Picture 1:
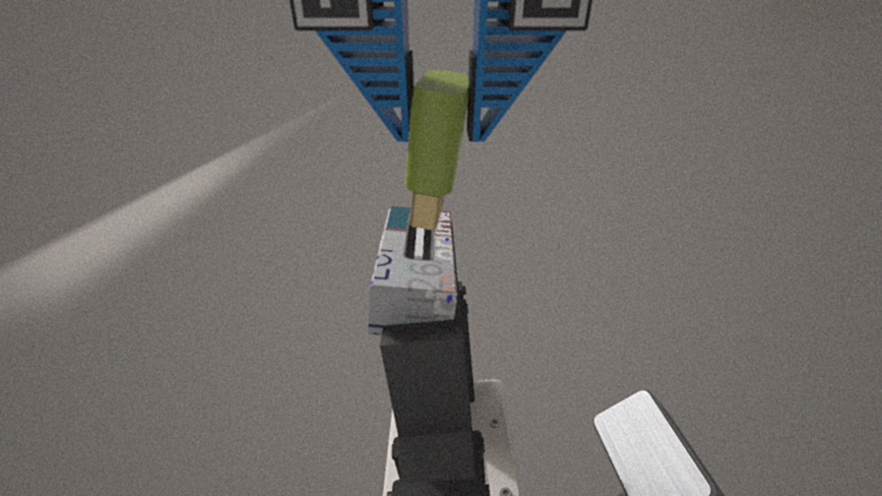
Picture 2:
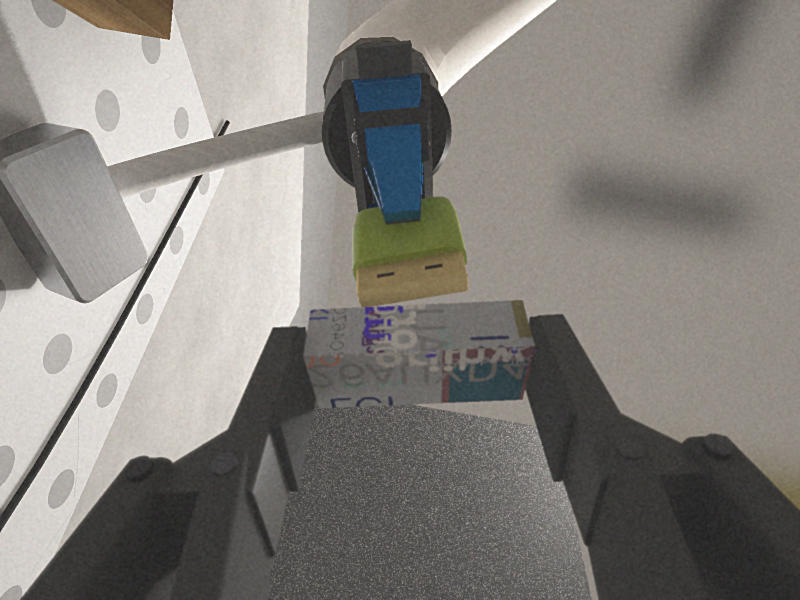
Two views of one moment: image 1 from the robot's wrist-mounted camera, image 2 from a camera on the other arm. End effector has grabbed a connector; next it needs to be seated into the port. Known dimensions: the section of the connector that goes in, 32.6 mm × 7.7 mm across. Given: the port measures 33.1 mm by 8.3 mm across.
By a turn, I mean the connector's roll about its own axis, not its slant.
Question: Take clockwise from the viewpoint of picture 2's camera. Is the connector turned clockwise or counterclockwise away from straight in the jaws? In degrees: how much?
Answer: 6° counterclockwise
